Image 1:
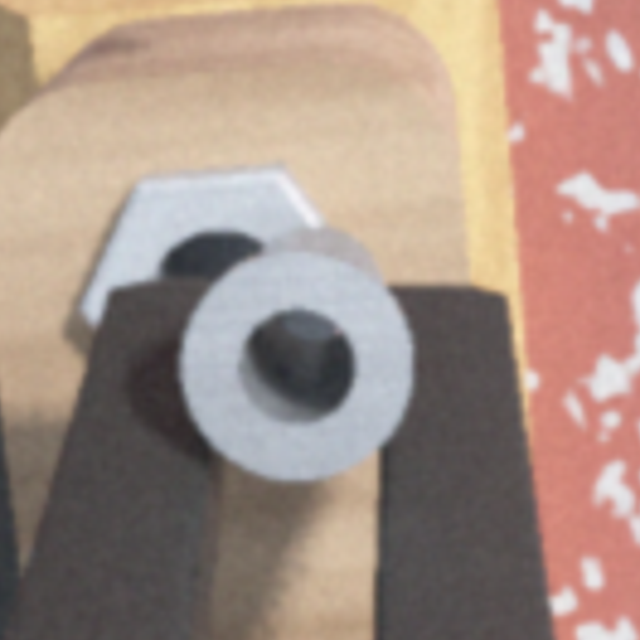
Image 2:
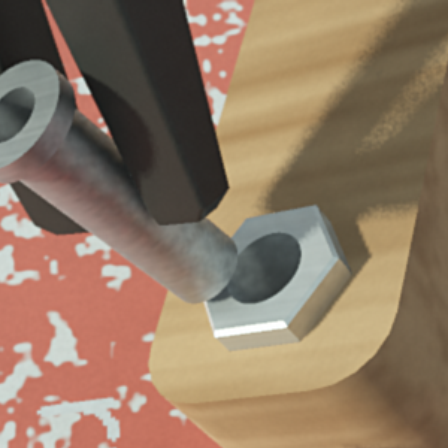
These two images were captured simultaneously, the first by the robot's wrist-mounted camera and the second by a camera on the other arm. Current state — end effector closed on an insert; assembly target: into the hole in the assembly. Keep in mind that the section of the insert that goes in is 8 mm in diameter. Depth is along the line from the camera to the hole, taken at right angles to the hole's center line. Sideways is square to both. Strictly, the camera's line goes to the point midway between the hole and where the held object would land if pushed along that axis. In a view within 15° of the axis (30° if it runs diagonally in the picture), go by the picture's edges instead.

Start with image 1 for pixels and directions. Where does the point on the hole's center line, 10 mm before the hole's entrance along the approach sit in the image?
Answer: x=206, y=345
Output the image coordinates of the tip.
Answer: x=315, y=293
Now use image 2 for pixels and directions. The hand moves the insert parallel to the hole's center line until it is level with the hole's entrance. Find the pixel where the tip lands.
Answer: x=216, y=279
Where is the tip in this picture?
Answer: x=205, y=268
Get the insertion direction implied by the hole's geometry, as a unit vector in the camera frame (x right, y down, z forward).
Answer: [0.45, 0.47, 0.76]
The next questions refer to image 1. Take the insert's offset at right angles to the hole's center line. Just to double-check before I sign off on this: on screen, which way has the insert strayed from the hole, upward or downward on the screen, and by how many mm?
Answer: Upward, 1 mm
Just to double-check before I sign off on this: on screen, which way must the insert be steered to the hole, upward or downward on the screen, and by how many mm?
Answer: Downward, 1 mm
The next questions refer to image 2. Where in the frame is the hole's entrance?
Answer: x=263, y=267
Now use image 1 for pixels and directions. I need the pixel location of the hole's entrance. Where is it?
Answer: x=221, y=300
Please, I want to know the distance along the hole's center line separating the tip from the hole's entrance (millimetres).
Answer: 2 mm
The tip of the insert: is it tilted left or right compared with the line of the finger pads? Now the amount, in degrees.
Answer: left, 1 degree
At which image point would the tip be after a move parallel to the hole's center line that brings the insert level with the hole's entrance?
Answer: x=317, y=285
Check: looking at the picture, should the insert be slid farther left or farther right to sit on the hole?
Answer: Farther left
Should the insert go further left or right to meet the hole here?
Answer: left
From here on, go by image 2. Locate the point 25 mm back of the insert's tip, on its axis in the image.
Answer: x=27, y=128
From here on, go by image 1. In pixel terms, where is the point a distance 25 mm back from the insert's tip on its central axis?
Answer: x=299, y=360
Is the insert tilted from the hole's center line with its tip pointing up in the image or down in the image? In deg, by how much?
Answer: down, 7 degrees
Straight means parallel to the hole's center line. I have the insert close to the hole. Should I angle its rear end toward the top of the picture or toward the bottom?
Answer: Bottom
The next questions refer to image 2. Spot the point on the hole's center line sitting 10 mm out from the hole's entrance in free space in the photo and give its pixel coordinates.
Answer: x=207, y=206
